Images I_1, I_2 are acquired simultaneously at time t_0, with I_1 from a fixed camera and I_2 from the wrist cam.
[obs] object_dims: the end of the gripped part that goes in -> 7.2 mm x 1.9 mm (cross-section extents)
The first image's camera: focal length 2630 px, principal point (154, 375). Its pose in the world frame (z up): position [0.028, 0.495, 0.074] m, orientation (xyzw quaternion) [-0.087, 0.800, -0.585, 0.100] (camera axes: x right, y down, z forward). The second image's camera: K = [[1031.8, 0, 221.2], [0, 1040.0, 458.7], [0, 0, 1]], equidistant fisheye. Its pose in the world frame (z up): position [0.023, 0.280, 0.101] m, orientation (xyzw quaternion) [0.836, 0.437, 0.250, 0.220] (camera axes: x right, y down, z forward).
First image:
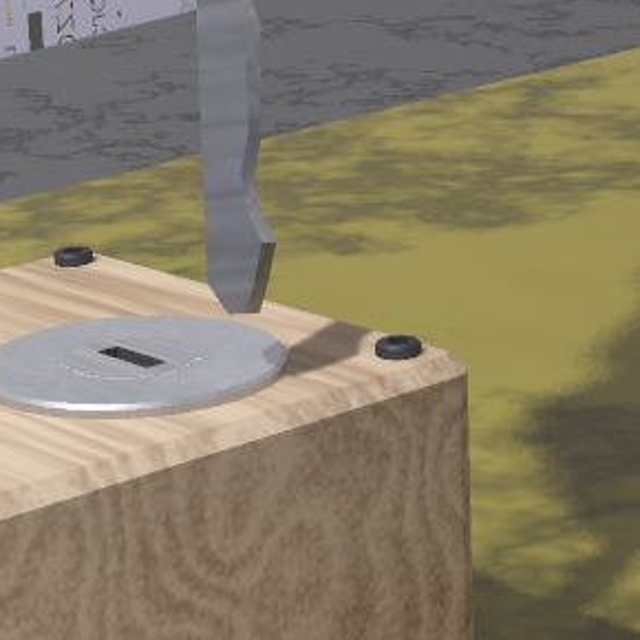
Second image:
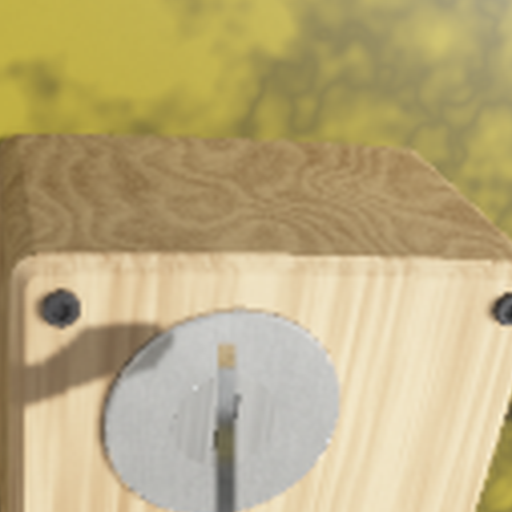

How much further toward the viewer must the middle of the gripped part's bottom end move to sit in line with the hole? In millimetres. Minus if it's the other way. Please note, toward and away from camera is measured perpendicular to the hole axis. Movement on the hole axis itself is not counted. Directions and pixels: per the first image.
-8.9
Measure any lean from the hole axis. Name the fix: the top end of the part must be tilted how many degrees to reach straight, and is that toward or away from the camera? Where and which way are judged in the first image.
18 degrees toward the camera
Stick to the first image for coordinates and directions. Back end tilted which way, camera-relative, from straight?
Away from the camera.
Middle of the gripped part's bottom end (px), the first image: (244, 313)
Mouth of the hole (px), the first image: (131, 357)
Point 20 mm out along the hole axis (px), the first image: (118, 151)
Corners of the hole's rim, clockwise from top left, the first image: (96, 352), (117, 346), (167, 362), (146, 368)
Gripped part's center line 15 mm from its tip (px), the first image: (237, 149)
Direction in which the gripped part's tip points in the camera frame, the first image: [0.04, 1.00, -0.01]
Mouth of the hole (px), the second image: (225, 422)
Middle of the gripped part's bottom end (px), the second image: (226, 350)
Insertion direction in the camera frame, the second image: [-0.23, -0.59, 0.78]
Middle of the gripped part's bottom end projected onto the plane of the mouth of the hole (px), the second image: (213, 323)
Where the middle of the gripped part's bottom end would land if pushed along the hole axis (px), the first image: (247, 378)
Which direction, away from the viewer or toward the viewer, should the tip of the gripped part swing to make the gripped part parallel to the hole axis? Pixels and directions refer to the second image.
Away
